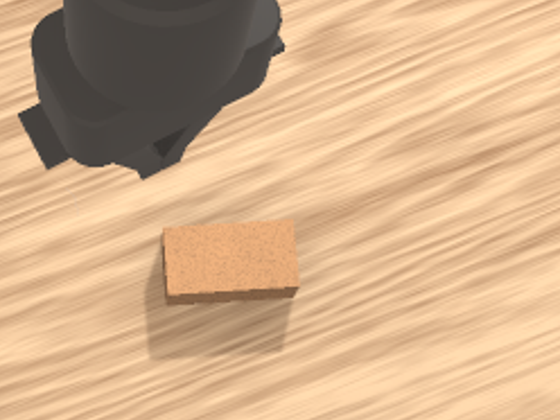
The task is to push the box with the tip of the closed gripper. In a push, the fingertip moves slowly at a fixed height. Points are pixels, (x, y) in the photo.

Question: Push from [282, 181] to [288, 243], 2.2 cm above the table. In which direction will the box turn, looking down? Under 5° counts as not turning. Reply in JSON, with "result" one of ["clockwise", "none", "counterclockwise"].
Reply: {"result": "clockwise"}
